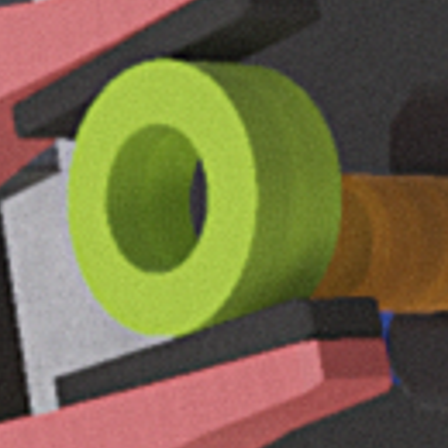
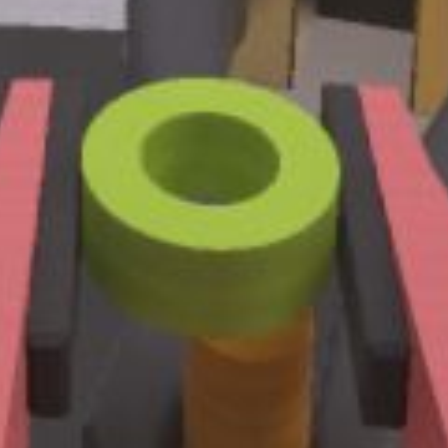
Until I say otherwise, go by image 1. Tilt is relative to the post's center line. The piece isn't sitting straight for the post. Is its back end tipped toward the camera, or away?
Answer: Toward
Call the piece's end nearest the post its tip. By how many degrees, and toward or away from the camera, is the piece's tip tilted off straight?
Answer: 1.9 degrees, away from the camera.
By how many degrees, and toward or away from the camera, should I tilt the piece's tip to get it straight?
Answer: 1.9 degrees, toward the camera.
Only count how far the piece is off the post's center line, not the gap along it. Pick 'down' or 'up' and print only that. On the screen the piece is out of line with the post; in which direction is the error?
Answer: up
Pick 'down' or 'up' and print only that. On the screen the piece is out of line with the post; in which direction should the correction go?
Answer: down
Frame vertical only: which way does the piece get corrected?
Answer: Toward the bottom
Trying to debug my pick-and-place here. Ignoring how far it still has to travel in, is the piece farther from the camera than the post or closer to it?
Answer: Farther
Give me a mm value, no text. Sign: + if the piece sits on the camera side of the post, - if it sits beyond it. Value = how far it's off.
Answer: -1.6
